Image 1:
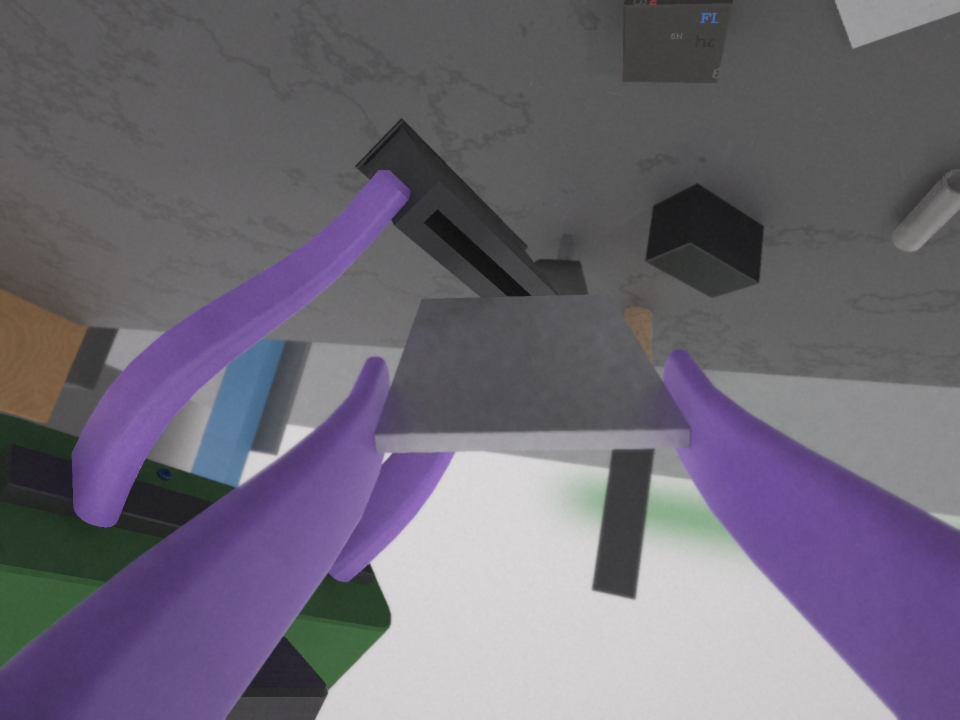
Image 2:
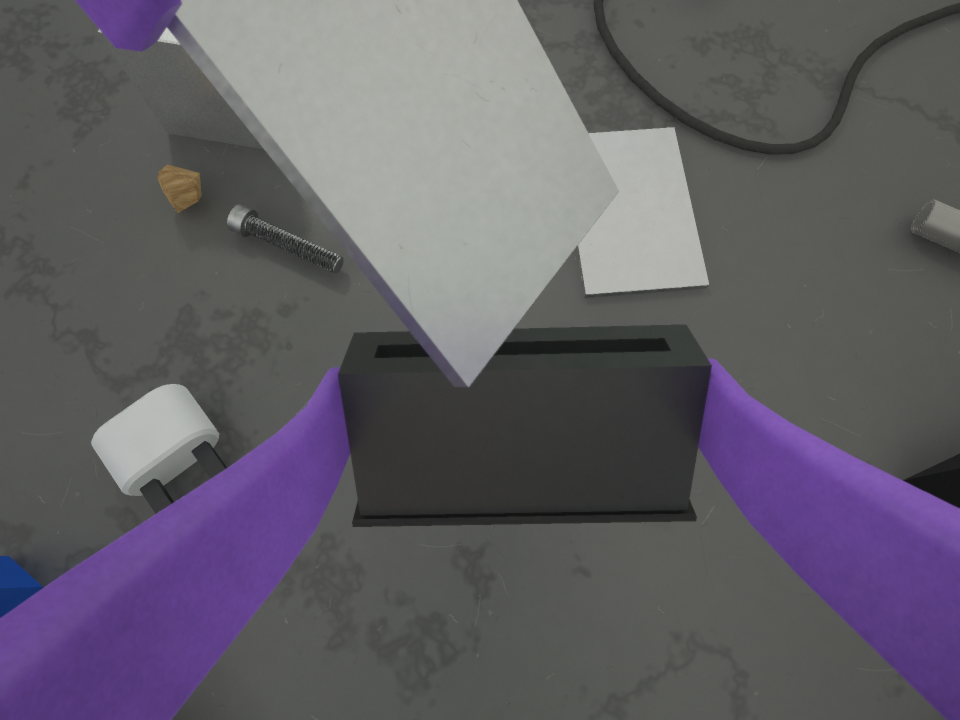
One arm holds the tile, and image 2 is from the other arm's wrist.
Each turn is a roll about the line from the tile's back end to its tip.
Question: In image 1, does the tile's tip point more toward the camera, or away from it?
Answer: away
